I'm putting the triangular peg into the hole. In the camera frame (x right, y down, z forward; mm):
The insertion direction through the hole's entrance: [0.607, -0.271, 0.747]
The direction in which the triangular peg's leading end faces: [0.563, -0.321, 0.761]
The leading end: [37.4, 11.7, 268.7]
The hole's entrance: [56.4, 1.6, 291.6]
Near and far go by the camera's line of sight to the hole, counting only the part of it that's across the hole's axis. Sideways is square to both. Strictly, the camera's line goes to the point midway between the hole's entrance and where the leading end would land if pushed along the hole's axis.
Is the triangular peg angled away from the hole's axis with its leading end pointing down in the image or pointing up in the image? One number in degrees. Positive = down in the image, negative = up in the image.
-3.8

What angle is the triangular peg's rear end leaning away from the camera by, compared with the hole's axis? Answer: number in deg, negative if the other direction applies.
-0.7

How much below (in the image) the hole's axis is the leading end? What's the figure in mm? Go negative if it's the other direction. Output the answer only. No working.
1.4

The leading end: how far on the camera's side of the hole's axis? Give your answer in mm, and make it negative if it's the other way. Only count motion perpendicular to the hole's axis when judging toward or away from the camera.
-1.0
